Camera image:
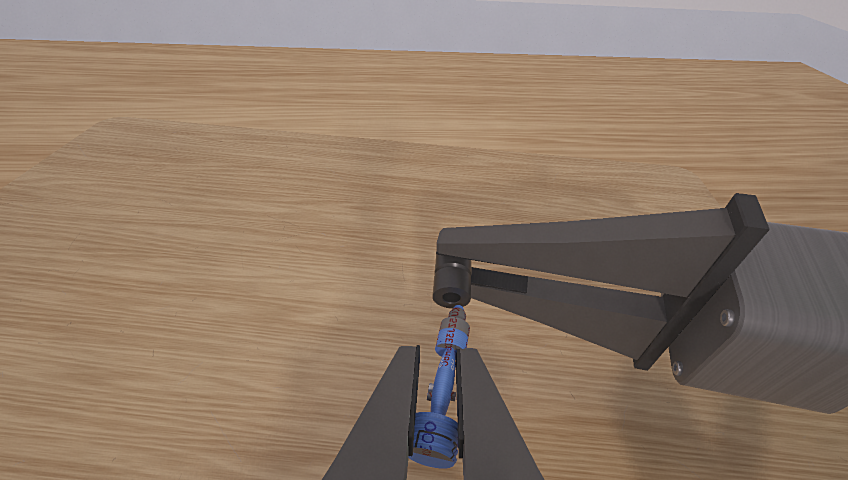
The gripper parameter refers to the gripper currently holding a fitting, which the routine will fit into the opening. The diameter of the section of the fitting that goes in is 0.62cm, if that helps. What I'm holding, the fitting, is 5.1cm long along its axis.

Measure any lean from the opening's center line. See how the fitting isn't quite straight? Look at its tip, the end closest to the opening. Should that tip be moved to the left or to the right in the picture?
Left
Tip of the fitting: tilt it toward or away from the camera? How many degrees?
Toward, 4°
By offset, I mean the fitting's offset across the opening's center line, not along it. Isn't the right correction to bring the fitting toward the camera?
Yes
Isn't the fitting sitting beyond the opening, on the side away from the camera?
Yes
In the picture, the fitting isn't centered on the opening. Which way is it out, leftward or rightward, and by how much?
Rightward, 3 mm
